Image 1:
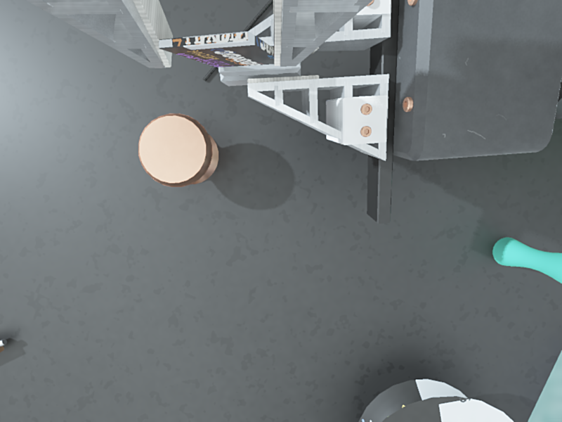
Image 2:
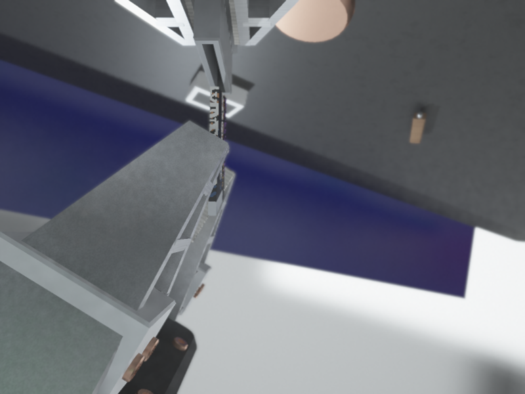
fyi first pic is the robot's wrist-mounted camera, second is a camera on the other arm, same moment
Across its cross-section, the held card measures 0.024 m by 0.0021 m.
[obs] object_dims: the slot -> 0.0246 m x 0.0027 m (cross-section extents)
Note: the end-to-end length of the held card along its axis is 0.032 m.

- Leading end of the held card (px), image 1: (250, 62)
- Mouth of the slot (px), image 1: (259, 60)
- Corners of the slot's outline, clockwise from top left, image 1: (222, 58), (295, 54), (295, 63), (223, 67)
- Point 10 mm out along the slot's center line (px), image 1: (258, 56)
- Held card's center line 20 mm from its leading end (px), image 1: (223, 50)
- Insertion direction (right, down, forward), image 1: [-0.03, -0.28, 0.96]
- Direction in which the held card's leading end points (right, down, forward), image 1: [0.29, -0.24, 0.93]
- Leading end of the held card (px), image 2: (219, 92)
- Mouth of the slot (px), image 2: (215, 71)
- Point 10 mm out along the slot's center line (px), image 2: (214, 107)
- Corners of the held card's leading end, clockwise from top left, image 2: (210, 86), (219, 86), (226, 97), (219, 97)
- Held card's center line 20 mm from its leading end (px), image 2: (217, 164)
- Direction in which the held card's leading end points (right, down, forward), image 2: [0.05, -0.98, -0.19]
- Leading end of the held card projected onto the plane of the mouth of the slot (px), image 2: (219, 76)
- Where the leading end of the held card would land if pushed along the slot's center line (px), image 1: (251, 63)
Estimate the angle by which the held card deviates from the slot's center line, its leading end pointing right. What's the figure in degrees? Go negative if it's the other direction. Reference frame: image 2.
0
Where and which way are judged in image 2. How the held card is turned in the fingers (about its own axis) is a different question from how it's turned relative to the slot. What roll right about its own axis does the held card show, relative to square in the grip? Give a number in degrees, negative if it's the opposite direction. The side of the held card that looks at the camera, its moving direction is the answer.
0
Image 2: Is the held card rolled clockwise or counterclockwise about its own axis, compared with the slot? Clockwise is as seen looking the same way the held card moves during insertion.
Clockwise
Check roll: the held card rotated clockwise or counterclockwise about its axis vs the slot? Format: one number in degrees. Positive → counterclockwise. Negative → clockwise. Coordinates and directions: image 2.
-2
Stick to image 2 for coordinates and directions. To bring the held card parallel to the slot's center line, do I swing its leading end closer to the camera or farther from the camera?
Farther
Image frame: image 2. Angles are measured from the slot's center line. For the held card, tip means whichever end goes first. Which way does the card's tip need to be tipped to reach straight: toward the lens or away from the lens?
Away from the lens, by 19°.
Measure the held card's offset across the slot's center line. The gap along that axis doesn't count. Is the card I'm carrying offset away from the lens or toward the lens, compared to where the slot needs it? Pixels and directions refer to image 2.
It's offset away from the lens.
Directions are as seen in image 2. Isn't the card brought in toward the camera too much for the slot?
No
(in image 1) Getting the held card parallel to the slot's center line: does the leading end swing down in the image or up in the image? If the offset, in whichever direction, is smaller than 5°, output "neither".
neither
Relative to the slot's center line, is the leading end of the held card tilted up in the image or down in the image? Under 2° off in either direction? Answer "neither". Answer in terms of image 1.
neither
